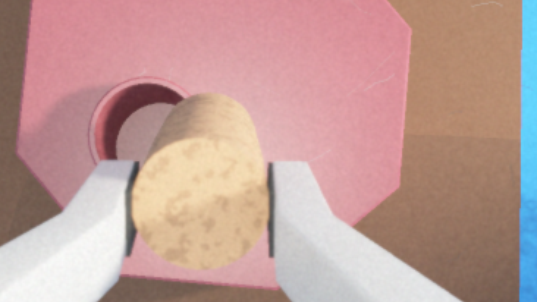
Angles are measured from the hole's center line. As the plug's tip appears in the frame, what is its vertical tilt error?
Tip tilted up
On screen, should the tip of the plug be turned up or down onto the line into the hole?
down
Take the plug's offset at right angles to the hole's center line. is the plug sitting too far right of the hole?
yes
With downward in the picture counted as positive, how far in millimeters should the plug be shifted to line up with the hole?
-1.3 mm
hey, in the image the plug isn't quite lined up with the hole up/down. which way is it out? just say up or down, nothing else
down
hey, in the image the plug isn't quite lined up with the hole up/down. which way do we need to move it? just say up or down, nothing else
up
